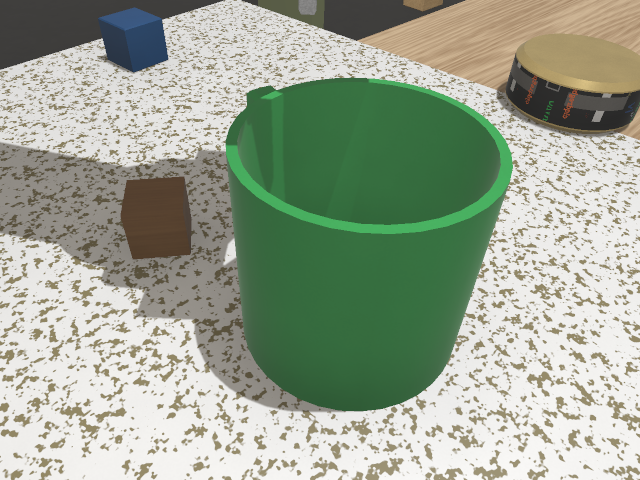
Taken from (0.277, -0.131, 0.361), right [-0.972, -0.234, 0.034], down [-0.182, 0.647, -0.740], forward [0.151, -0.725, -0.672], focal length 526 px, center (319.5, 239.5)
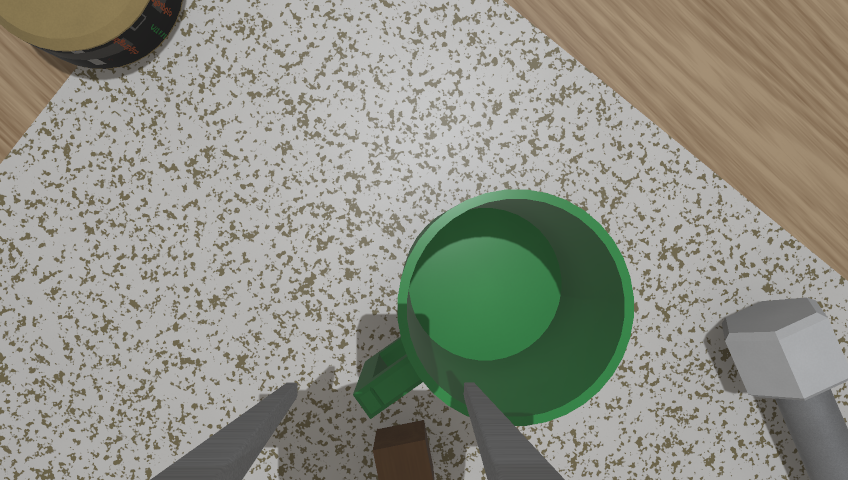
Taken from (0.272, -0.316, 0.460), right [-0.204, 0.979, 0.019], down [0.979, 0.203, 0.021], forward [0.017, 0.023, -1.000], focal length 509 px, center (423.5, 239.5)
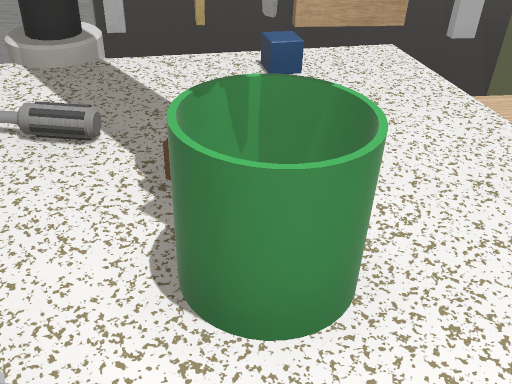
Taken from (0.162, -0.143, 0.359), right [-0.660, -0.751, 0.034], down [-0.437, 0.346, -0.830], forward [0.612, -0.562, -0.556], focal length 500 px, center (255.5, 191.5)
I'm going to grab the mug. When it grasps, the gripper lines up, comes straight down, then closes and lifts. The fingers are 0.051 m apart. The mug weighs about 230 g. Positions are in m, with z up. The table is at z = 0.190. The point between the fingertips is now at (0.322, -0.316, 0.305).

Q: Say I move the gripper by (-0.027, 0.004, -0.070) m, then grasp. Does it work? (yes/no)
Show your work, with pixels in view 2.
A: Open fingertips: (354, 283) and (469, 283)
Their height above the table: 0.045 m
Way in: clear.
The fingers overlap it by 0.040 m from their tips.
Width at the pads: 0.004 m
Once gripped, the pads press on it head-on.
Weight: about 230 g
Center of mass: (484, 298), 0.038 m horizontally from the middle of where it's gripped
The pads can hold that.
Answer: yes
